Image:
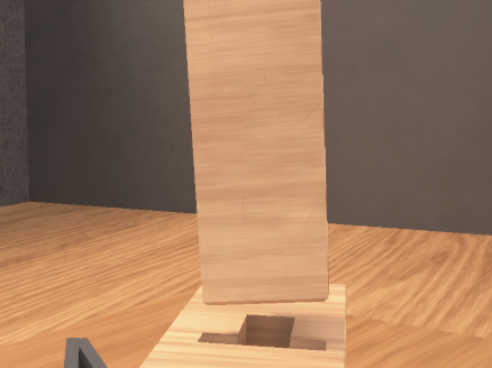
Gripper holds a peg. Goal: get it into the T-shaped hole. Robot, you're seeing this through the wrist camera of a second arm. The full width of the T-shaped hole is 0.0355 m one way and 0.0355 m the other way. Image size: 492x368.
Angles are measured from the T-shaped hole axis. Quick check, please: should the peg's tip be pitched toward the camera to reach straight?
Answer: No
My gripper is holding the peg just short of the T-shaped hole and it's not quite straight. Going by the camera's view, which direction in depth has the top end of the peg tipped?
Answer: Away from the camera
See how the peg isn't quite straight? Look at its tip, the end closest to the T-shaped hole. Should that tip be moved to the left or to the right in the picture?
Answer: Left
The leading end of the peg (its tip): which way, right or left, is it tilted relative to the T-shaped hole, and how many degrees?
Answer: Right, 5°
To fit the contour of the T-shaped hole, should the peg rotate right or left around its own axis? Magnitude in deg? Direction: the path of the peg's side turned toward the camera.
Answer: 0°
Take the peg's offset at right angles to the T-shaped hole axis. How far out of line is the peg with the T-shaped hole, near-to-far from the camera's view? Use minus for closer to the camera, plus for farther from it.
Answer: +5 mm
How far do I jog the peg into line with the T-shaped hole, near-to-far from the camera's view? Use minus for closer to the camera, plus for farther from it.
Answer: -5 mm
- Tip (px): (270, 292)
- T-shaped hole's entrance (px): (265, 330)
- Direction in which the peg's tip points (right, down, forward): [0.08, 0.97, 0.23]
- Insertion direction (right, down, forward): [0.00, 0.96, 0.27]
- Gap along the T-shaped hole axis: 10 mm
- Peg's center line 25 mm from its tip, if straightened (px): (273, 208)
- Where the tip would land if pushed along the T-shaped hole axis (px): (268, 325)
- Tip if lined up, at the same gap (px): (267, 296)
